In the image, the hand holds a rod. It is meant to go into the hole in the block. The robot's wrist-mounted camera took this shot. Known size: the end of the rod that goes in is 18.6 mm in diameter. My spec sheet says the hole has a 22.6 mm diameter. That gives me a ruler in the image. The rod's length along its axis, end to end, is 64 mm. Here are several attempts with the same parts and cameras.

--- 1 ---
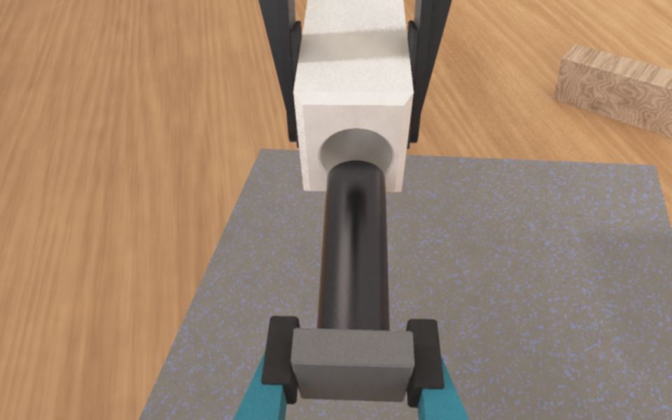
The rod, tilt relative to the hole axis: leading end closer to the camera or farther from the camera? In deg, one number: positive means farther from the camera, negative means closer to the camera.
-3.6
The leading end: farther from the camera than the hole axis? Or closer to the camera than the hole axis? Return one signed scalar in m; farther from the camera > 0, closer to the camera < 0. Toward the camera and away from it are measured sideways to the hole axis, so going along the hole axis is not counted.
0.007
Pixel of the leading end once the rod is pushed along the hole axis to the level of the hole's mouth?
(356, 173)

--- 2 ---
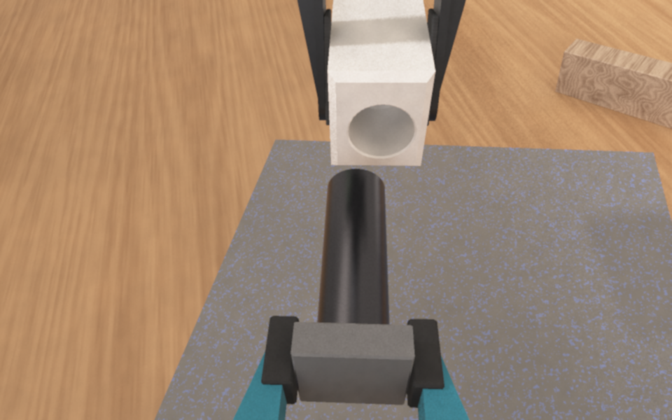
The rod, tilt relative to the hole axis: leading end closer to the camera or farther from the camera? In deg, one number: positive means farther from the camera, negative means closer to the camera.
1.3
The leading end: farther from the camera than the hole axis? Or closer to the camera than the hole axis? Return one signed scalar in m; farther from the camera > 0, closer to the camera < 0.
0.006
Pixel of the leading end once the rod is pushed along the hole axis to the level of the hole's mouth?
(356, 146)

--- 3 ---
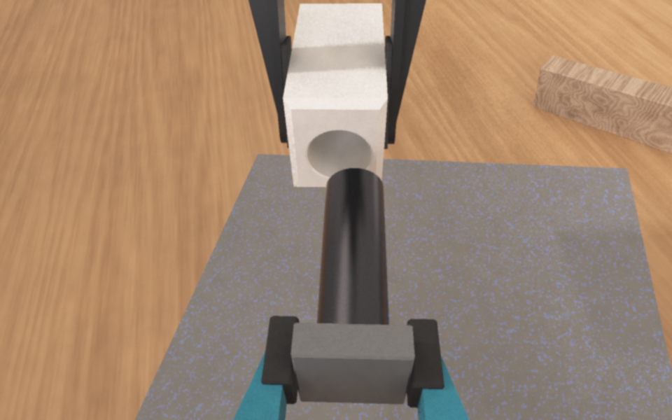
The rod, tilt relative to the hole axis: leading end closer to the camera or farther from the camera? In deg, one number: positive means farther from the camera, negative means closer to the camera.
0.0
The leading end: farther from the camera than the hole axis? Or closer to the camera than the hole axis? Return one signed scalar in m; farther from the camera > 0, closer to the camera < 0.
-0.002
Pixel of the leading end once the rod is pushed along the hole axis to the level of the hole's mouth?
(355, 153)

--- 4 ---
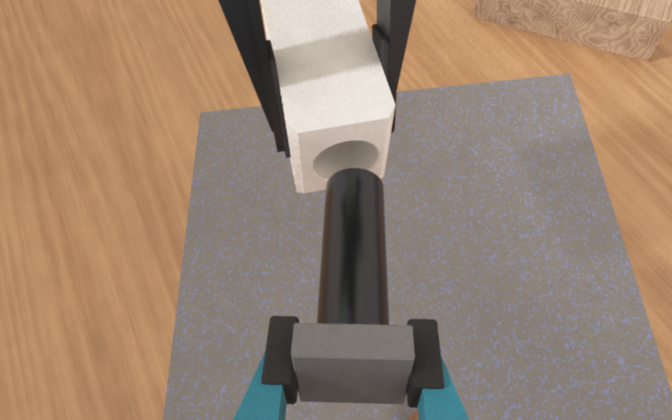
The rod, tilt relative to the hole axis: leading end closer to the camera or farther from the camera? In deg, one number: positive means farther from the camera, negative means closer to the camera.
15.4
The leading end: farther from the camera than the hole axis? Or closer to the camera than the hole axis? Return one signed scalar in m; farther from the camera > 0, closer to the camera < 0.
-0.003
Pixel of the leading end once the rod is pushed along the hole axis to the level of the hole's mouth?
(346, 157)

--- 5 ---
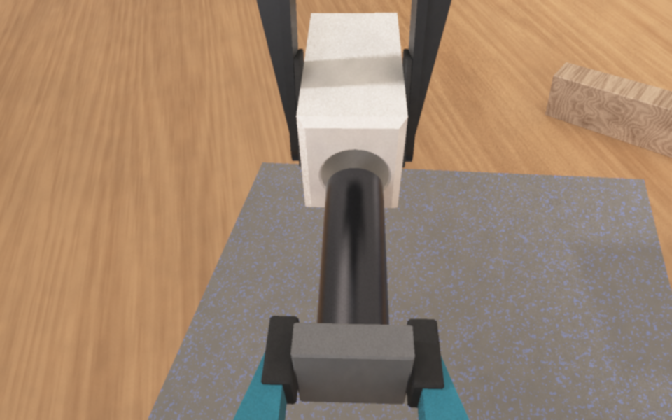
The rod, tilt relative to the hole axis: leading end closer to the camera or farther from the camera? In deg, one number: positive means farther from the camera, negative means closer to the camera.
0.0
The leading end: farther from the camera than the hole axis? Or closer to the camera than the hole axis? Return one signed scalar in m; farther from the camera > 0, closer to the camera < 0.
0.000
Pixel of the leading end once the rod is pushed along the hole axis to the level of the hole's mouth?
(354, 176)

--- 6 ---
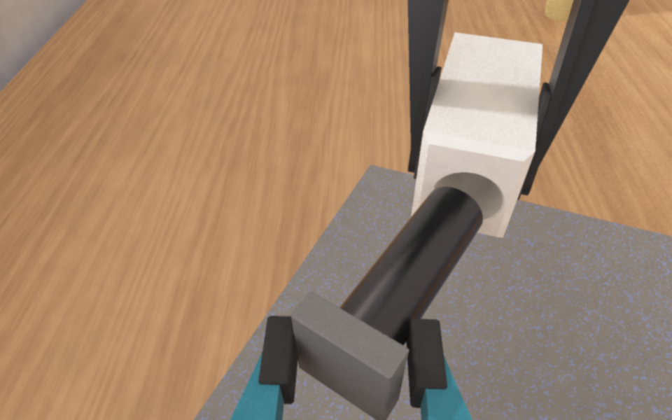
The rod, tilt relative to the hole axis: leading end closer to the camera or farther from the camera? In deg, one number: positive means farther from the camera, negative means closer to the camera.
1.3
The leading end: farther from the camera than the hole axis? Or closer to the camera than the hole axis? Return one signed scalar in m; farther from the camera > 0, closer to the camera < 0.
-0.006
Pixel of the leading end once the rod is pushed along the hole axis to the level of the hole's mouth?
(459, 185)

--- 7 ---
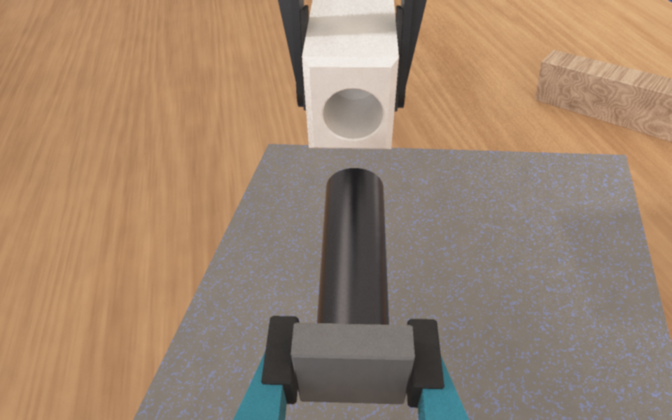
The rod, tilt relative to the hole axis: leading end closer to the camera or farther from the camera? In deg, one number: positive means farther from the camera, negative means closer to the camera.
-2.0
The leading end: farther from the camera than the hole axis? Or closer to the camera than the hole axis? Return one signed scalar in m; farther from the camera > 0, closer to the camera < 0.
0.001
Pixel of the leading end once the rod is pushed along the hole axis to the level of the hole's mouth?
(356, 119)

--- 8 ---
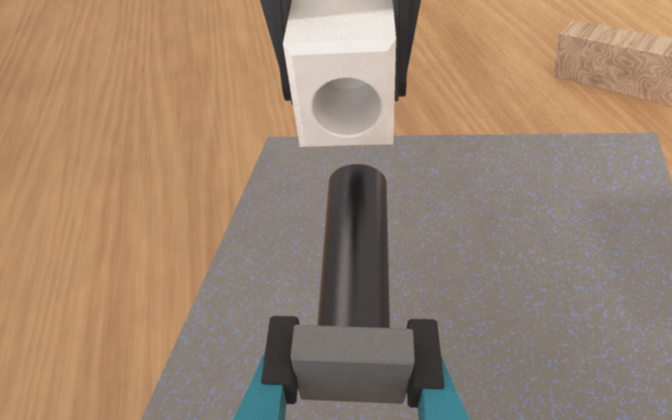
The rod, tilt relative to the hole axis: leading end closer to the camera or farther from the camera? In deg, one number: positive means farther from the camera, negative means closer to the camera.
-2.4
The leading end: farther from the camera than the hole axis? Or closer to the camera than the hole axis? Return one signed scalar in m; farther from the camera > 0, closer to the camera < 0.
0.014
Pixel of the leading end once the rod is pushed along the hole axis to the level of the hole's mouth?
(357, 143)
